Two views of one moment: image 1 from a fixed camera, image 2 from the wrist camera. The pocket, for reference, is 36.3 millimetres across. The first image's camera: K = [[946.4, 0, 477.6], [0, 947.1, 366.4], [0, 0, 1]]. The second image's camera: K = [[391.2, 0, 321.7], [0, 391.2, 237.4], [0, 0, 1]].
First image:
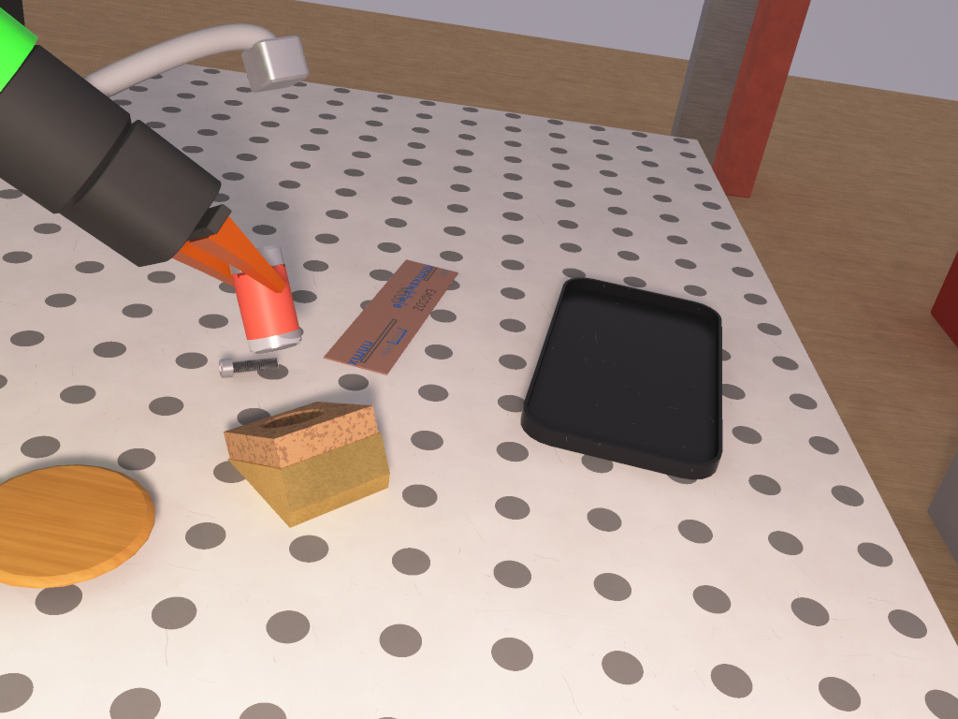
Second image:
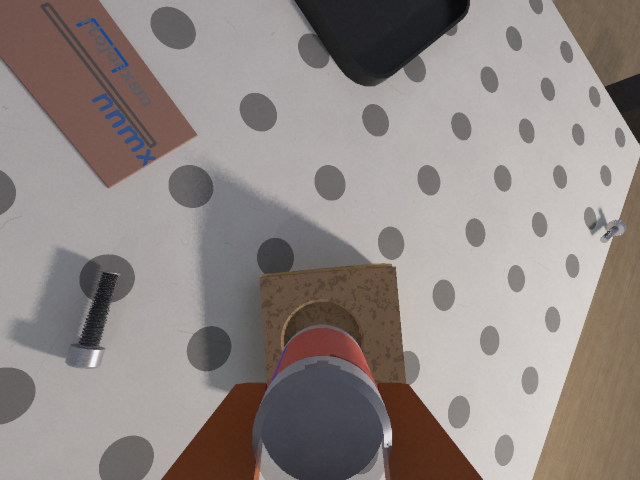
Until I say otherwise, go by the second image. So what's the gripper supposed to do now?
It's lined up and straight, so guide it straight in.

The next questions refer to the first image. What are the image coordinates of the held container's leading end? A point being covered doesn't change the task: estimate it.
(276, 348)

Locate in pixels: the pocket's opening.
(293, 418)

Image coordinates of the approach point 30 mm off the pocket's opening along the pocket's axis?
(281, 368)

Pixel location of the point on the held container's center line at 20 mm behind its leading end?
(268, 314)

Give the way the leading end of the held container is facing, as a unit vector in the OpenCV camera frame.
[0.19, 0.97, 0.17]

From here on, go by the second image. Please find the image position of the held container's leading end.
(322, 366)

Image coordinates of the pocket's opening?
(322, 341)

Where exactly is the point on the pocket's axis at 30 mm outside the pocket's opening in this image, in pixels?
(322, 357)

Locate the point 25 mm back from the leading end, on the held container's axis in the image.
(322, 389)

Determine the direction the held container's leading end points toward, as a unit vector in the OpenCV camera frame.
[0.00, 0.05, 1.00]

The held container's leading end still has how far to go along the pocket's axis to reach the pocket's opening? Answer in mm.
41.8 mm

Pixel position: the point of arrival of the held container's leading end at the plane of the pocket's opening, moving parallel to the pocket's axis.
(322, 341)

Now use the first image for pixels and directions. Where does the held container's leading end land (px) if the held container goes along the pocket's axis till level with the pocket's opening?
(293, 418)
